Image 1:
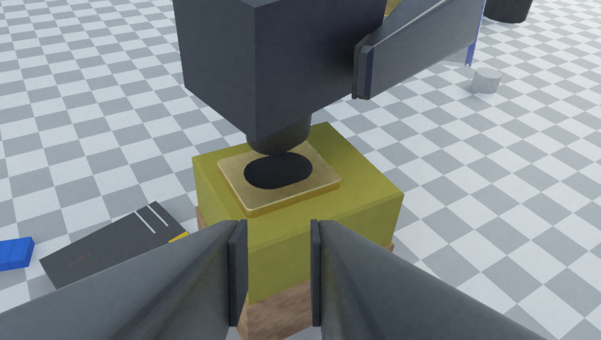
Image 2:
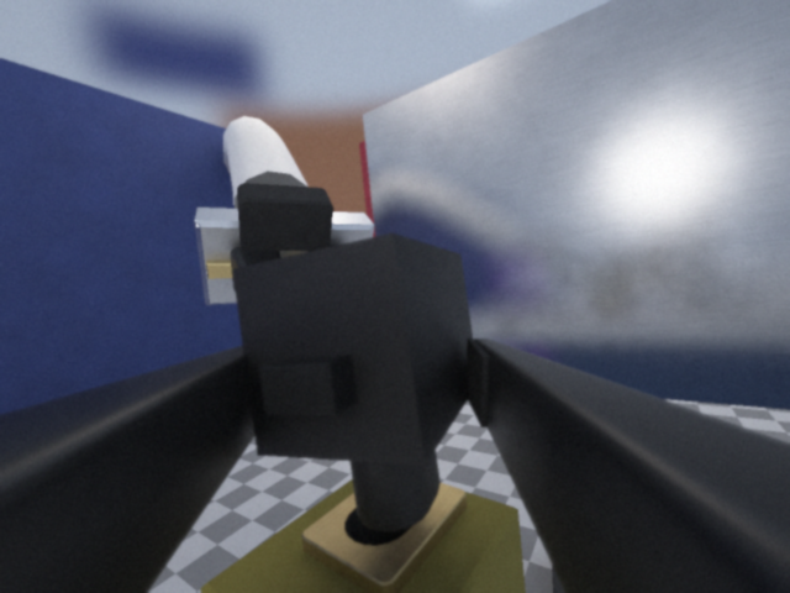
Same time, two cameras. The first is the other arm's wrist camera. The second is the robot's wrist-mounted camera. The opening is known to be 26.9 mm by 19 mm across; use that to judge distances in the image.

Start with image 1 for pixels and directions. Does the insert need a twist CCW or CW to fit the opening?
It needs a 15° twist CW.

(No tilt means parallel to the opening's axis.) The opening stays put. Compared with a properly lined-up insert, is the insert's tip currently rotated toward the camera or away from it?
The tip is rotated 4° away from the camera.

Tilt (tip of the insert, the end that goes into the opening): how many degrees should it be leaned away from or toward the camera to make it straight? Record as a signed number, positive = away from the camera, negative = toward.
-4°

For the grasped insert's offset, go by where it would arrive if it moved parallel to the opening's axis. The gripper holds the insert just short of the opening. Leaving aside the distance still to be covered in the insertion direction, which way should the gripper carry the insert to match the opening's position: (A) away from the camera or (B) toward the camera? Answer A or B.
B

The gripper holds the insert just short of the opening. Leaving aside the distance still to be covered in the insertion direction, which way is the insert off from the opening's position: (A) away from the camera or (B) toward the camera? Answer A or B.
A

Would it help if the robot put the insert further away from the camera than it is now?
No

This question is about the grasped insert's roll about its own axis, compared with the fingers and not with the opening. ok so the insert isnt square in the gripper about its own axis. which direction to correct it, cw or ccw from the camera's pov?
ccw
